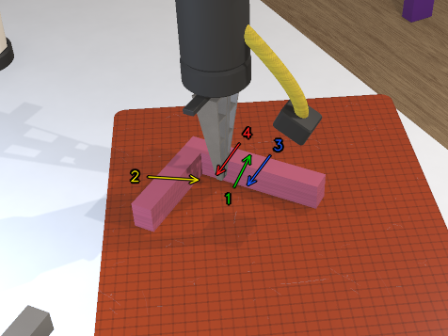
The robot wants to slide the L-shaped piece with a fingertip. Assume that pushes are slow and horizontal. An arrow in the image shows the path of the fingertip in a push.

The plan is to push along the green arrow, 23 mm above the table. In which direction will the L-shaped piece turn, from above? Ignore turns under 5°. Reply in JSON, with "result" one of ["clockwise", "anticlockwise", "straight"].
{"result": "anticlockwise"}
